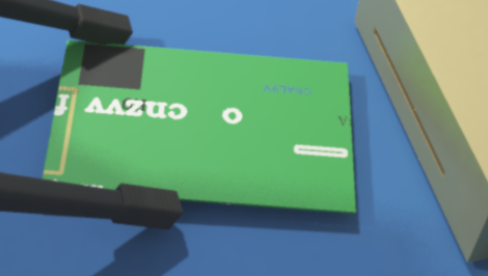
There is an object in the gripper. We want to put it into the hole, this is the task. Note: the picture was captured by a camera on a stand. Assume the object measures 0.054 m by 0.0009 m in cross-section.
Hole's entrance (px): [407, 97]
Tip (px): [351, 134]
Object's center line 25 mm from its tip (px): [265, 127]
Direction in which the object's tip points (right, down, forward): [1.00, 0.08, 0.04]
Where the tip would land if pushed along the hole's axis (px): [406, 124]
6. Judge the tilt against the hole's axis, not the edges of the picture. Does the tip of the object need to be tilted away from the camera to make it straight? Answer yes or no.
yes
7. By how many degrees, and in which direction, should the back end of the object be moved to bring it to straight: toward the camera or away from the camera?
9°, toward the camera
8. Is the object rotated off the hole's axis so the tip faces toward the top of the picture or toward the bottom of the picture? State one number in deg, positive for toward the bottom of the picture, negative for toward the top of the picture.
14
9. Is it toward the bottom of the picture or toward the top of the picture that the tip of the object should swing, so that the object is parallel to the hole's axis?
Up
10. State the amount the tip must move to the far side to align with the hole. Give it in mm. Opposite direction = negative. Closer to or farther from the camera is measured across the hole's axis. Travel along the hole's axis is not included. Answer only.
-4.2
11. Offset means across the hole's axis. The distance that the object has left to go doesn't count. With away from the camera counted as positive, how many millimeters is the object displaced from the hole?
4.2 mm
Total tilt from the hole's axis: 17 degrees
